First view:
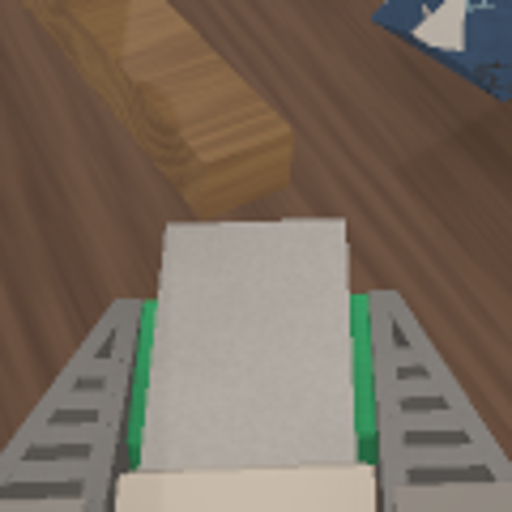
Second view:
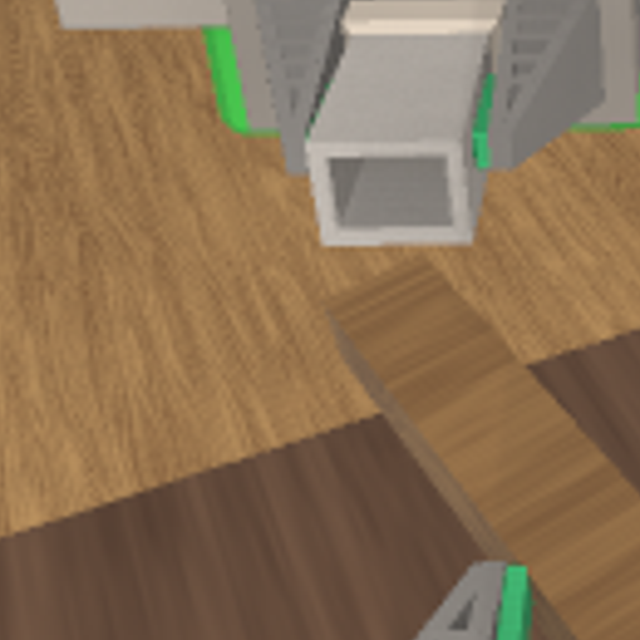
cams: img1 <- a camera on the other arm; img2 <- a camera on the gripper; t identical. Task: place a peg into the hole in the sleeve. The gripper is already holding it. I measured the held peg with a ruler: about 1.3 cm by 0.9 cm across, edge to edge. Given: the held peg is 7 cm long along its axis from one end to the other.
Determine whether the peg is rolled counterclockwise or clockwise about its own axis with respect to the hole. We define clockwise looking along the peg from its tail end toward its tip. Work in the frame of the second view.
counterclockwise

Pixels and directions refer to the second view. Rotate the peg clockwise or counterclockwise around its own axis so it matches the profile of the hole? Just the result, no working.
clockwise

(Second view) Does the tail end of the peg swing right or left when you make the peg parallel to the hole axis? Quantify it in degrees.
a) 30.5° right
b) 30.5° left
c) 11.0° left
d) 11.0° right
b

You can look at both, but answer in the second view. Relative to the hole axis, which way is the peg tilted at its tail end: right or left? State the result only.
right

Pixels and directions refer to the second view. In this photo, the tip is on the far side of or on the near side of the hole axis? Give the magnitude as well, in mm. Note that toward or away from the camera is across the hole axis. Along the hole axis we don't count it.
far side, 2.6 mm

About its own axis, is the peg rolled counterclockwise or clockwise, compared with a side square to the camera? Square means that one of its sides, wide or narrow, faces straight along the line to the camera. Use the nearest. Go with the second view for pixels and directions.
clockwise

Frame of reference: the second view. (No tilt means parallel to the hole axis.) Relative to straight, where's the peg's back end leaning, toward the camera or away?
It's leaning toward the camera.

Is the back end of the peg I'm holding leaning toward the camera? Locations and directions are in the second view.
Yes.
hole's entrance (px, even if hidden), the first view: [259, 271]
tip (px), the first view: [248, 175]
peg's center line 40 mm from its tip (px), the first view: [105, 17]
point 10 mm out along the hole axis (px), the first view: [261, 207]
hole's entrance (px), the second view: [390, 194]
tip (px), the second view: [382, 306]
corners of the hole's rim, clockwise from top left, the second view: [326, 159], [443, 157], [452, 228], [338, 230]
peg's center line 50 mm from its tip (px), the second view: [590, 561]
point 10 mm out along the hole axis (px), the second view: [376, 238]
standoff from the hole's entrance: 19.0 mm
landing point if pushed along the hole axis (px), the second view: [409, 216]
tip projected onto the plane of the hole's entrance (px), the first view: [243, 294]
